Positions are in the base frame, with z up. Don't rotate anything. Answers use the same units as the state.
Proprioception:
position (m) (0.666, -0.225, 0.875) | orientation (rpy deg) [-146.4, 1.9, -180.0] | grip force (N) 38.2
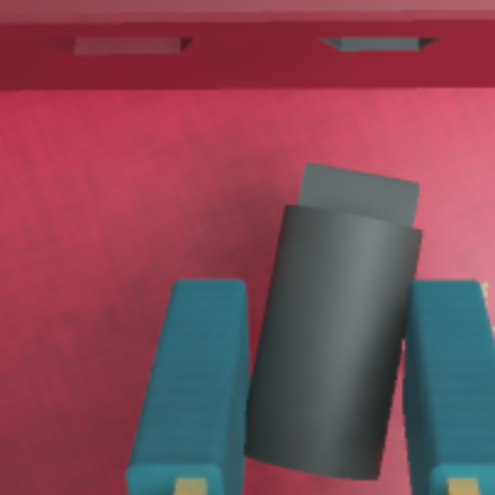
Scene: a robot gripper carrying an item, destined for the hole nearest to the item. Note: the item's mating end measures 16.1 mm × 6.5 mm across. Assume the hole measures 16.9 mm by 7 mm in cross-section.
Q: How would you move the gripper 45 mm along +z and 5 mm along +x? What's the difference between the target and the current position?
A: (0.005, 0.000, 0.045)
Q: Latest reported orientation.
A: [-146.4, 1.9, -180.0]
